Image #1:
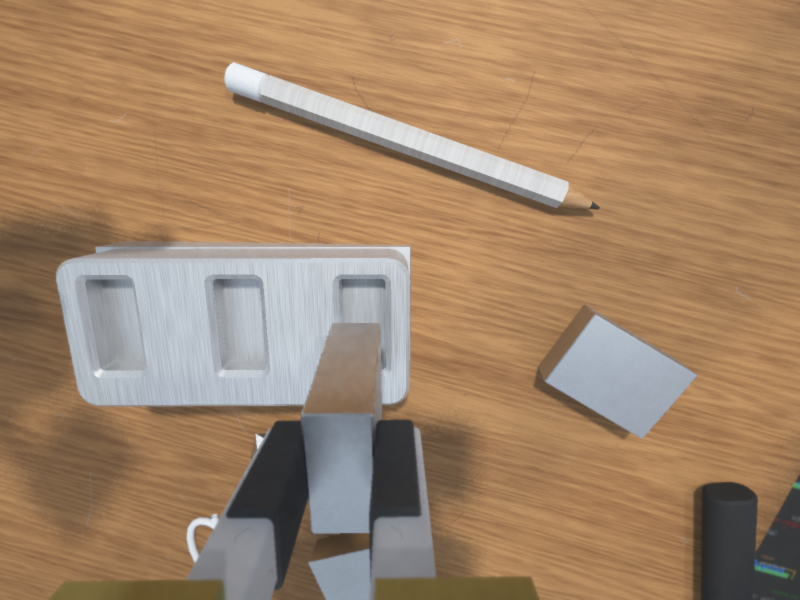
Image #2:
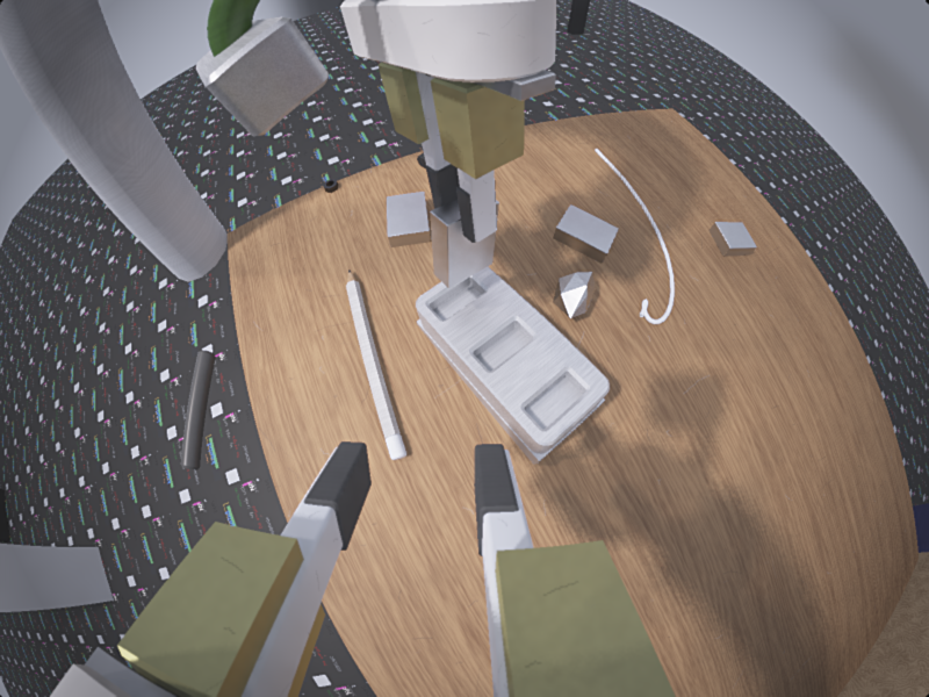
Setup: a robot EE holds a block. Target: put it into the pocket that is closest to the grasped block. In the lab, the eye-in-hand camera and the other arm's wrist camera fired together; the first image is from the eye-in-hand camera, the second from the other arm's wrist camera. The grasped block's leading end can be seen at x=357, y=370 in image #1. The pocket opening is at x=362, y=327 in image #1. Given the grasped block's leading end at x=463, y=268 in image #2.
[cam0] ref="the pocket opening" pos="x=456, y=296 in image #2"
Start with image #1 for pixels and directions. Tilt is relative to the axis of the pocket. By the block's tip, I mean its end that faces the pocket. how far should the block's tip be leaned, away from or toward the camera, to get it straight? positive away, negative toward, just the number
+7°

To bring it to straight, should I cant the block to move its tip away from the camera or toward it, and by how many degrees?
Tip away from the camera, 7°

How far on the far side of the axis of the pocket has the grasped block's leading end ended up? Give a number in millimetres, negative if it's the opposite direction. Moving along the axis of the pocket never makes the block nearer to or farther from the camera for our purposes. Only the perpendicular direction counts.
7.1

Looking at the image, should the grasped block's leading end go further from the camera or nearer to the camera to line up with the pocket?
nearer
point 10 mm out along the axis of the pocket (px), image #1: x=360, y=336
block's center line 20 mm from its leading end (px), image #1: x=351, y=408
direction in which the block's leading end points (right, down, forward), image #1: [-0.01, -0.36, 0.93]
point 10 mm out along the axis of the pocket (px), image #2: x=455, y=286
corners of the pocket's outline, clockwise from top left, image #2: x=427, y=302, x=469, y=274, x=486, y=289, x=442, y=319
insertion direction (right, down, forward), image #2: [0.07, 0.45, 0.89]
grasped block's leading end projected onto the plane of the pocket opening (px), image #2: x=466, y=290
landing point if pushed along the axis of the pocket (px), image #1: x=362, y=346
